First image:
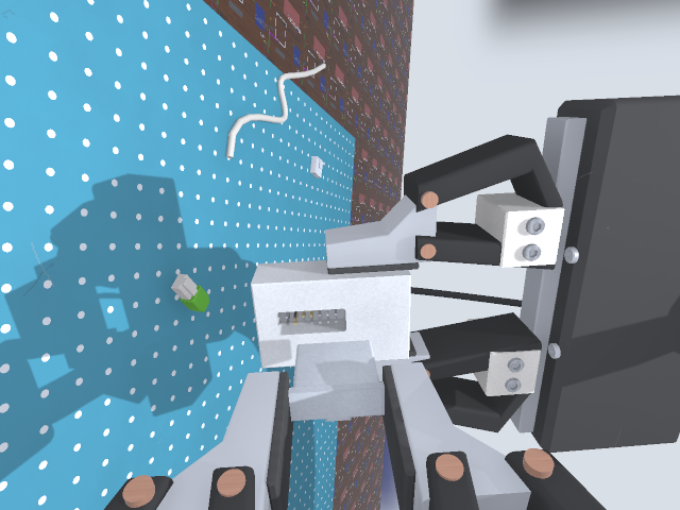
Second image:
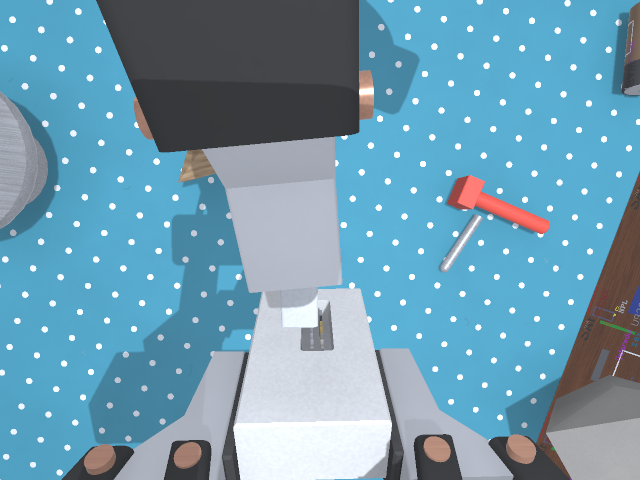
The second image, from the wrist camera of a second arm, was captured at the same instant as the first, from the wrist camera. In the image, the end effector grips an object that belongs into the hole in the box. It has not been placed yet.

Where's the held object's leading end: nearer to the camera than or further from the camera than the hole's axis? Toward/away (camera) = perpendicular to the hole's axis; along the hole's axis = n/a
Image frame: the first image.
further

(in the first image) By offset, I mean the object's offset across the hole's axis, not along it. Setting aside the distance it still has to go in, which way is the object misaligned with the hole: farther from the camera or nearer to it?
Farther

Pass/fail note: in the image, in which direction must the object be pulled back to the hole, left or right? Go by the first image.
Left

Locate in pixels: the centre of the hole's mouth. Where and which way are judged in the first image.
[311, 322]

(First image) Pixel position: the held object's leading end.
[334, 353]

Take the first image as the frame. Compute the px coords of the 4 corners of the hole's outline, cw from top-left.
[275, 312], [345, 308], [346, 331], [278, 335]

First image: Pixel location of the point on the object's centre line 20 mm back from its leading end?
[337, 403]

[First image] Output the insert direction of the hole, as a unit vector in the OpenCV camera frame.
[-0.05, -0.36, 0.93]

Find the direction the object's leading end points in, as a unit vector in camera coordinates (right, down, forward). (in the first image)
[-0.05, -0.36, 0.93]

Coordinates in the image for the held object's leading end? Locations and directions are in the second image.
[300, 300]

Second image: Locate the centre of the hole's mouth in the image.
[316, 323]

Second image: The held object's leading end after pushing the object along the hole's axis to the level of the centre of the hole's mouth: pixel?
[301, 339]

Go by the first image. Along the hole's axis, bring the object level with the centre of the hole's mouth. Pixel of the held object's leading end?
[333, 331]
